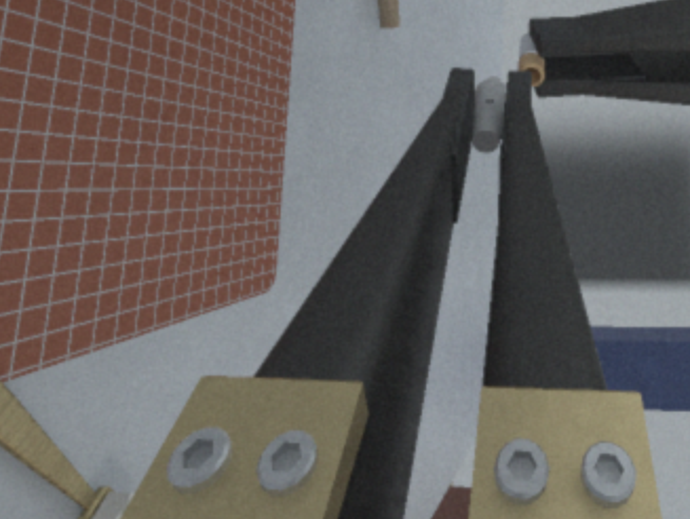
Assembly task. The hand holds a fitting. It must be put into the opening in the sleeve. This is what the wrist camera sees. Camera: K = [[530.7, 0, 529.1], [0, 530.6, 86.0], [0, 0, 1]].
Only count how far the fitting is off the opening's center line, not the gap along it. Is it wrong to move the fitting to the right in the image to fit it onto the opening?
No

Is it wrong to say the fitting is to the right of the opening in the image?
Yes

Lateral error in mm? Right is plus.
-12 mm

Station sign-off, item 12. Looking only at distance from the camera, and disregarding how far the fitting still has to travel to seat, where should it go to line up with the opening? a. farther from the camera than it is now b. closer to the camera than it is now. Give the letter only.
a

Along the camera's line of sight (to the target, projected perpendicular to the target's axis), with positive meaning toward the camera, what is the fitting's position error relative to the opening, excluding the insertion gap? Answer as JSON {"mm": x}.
{"mm": 2}

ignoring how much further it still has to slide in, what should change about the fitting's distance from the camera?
make it farther
